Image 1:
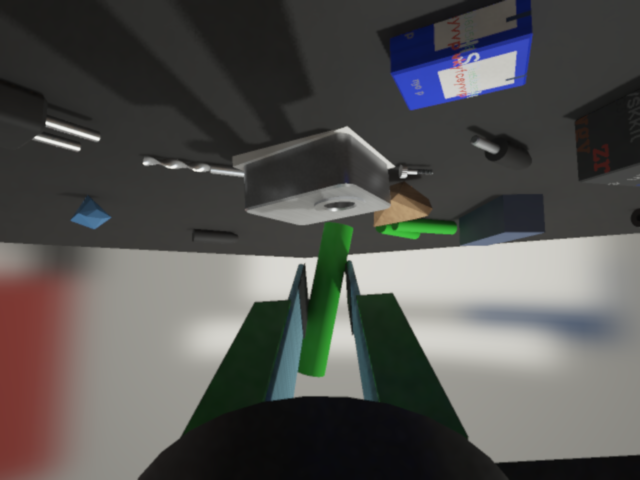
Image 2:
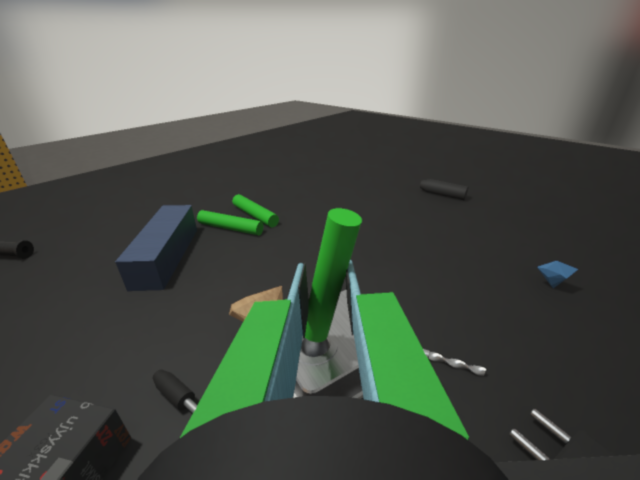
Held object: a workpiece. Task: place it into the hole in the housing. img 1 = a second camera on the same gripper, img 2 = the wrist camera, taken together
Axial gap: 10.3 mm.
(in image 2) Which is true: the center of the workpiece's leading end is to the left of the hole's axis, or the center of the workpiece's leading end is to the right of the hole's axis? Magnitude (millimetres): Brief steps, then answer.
Tip at [315, 331], hole at [314, 343]
Gap along the axis ≈ 10.3 mm
Pushed straight in, it lands at [316, 344]
Its miss has a component of 2.0 px right
Scale that way ≈ 1.77 px/mm
Offset = 2.0 / 1.77 = 1.1 mm
Answer: Right, 1.1 mm

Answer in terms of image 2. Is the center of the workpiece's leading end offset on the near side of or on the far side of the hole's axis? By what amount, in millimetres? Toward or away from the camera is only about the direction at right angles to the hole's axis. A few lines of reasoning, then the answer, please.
Image 2: tip at [315, 331], hole at [314, 343]
Image 1: tip at [338, 226], hole at [339, 206]
Let g be the gap along the axis, d the offset away from image 2's camera, and s the offset to the right in image 2
s ≈ 1.2 mm
In image 2 it looks 6.4 mm out along the axis: 0.64 g + 0.77 d = 6.4
In image 1 it looks 9.9 mm out along the axis: 0.97 g + 0.25 d + 0.02 s = 9.9
Solving: g = 10.2 mm, d = -0.2 mm
Answer: Near side, 0.2 mm

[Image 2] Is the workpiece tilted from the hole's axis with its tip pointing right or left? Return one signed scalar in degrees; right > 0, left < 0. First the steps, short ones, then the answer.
Tip at [315, 331]
50 mm back along its center line: [334, 259]
If it were straight, that would be at [305, 258]
The difference has a component of 28.0 px right
At about 2.15 px/mm, that's 28.0 / 2.15 = 13.0 mm
Its tail end leans asin(13.0 / 50) = 15° that way, so its tip points left
Answer: -15
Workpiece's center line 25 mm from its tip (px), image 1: [329, 274]
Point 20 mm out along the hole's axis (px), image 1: [342, 244]
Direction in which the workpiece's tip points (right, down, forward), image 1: [0.20, -0.97, 0.12]
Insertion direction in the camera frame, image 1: [-0.07, -0.99, 0.14]
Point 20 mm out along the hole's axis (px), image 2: [311, 319]
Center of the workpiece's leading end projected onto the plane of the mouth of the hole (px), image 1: [337, 206]
